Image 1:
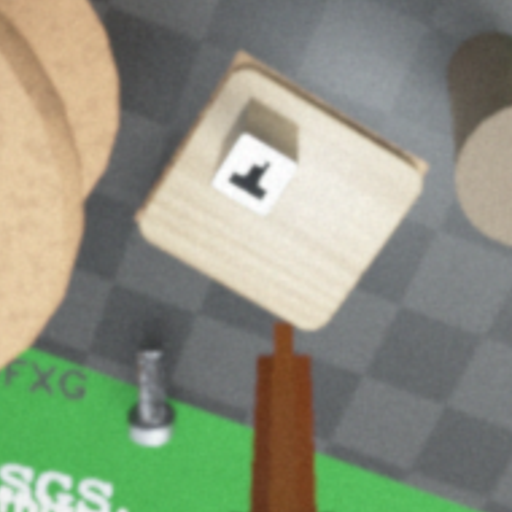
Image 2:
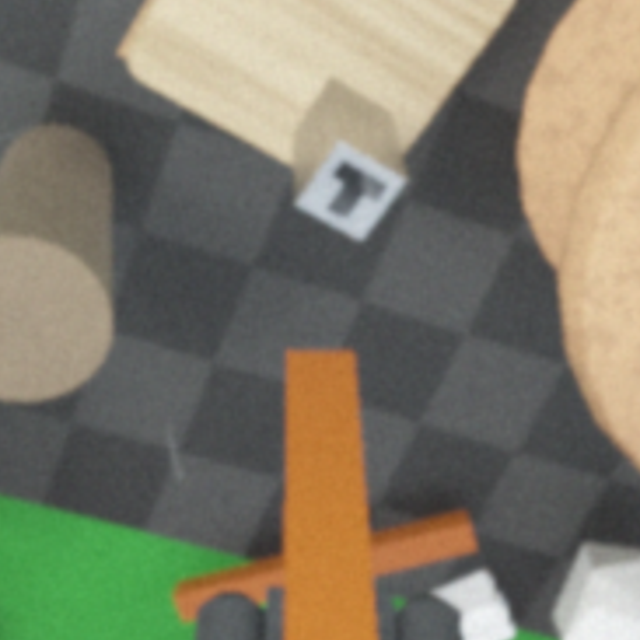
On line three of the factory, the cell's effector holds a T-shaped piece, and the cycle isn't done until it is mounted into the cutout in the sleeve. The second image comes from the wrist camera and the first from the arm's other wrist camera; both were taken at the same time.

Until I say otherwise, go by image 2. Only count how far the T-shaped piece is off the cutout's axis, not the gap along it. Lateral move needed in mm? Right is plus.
7.6 mm
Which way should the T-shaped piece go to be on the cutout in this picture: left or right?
right
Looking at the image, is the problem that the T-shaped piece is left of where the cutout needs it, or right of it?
It's left of it.
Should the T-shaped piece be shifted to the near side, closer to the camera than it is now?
No
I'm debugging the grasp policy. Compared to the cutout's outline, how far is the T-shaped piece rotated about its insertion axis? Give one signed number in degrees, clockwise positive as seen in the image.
-32°
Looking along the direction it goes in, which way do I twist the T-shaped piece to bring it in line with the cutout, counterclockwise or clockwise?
Twist it 32° clockwise.
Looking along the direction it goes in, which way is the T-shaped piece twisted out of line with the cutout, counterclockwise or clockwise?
It's twisted 32° counterclockwise out of line.
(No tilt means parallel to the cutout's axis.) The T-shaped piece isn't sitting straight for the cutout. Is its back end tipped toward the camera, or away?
Toward
